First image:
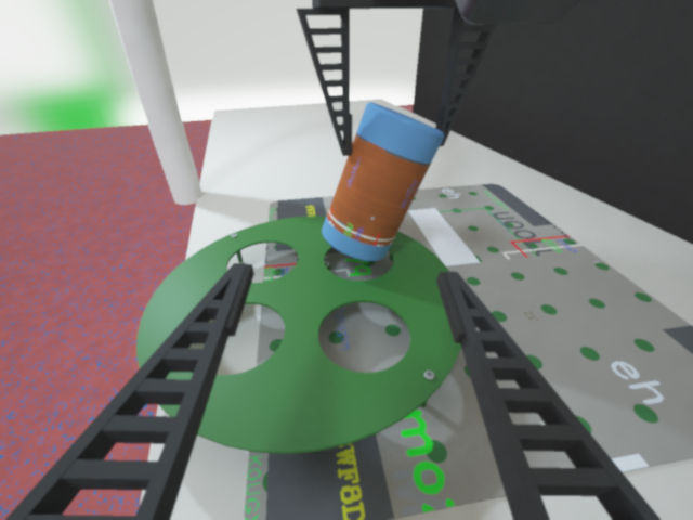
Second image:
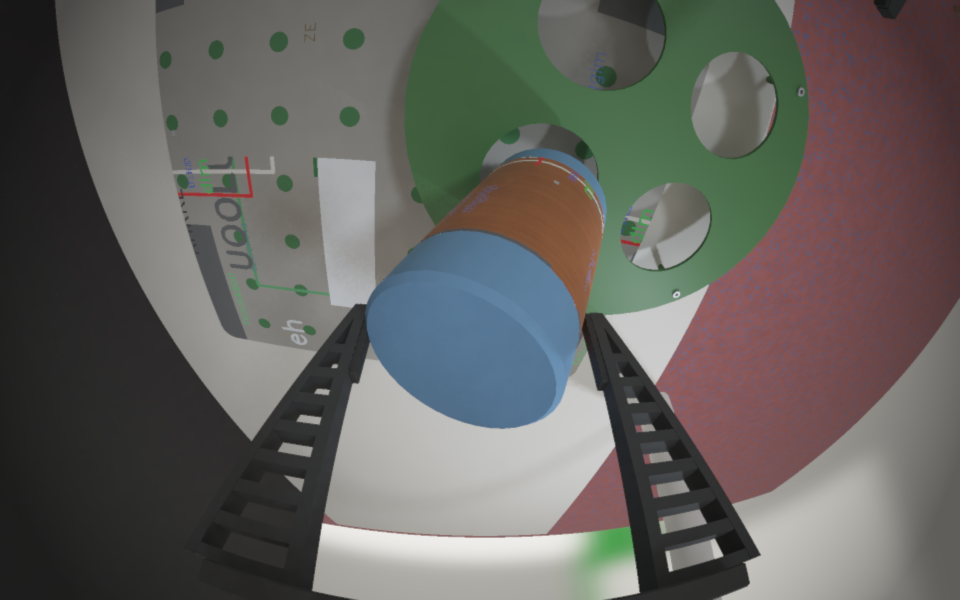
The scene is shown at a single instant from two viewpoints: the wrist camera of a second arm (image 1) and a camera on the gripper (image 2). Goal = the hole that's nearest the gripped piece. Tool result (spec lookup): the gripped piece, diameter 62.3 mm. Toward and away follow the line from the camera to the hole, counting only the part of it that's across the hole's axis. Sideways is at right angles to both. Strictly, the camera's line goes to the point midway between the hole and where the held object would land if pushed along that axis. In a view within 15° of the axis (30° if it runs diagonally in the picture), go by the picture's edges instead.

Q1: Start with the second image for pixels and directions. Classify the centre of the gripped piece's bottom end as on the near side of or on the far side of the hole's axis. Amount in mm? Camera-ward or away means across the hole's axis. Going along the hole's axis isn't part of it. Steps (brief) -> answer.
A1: The second image: leading end at (545, 206), hole at (540, 181)
The first image: leading end at (353, 242), hole at (358, 258)
Let g be the gap along the axis, d the offset away from the second image's camera, and s the offset to the right in the second image
s ≈ -1.6 mm
In the second image it looks 12.9 mm out along the axis: 0.41 g + 0.91 d + 0.01 s = 12.9
In the first image it looks 14.4 mm out along the axis: 0.81 g + 0.43 d - 0.4 s = 14.4
Solving: g = 12.4 mm, d = 8.6 mm
=> Far side, 8.6 mm
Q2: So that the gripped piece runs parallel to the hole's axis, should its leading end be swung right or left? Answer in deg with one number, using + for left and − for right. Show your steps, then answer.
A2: Leading end at (545, 206)
50 mm back along its center line: (517, 256)
If it were straight, that would be at (563, 263)
The difference has a component of 41.5 px left
At about 2.5 px/mm, that's 41.5 / 2.5 = 16.6 mm
Its back end leans asin(16.6 / 50) = 19° that way, so its leading end points right
=> +19
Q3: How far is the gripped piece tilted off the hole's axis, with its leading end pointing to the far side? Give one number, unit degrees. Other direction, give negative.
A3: +9
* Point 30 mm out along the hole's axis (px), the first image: (359, 229)
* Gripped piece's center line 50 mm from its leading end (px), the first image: (375, 191)
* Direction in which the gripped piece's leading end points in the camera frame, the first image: [-0.34, 0.81, 0.48]
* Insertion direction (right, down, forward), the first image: [0.01, 0.81, 0.59]
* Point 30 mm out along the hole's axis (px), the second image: (549, 207)
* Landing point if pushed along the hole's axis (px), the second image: (542, 196)
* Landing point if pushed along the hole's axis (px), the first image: (353, 253)
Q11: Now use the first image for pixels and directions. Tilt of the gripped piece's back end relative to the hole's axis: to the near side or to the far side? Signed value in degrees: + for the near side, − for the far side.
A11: -7
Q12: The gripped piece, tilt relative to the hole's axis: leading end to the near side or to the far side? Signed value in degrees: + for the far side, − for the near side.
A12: -7
